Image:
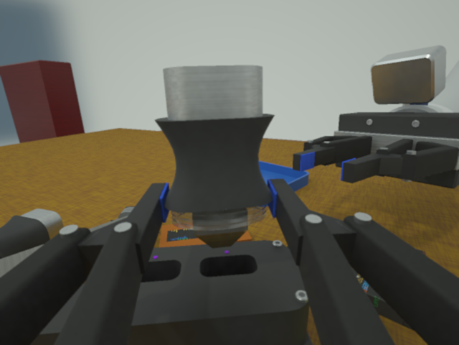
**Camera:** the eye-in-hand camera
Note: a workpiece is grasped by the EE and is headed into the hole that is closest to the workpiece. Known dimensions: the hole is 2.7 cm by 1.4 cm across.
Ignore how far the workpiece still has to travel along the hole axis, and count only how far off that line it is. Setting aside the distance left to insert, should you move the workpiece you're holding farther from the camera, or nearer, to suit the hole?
Farther
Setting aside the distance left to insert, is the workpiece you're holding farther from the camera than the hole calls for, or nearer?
Nearer
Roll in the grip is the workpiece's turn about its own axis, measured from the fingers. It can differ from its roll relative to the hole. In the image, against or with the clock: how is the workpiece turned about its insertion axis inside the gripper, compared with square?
against the clock
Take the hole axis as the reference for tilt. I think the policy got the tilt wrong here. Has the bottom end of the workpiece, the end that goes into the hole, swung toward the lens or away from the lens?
toward
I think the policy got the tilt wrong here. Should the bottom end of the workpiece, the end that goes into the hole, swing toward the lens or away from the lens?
away
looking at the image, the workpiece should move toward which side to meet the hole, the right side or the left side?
the right side
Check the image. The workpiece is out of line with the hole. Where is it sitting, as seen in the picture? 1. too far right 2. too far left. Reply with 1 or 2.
2
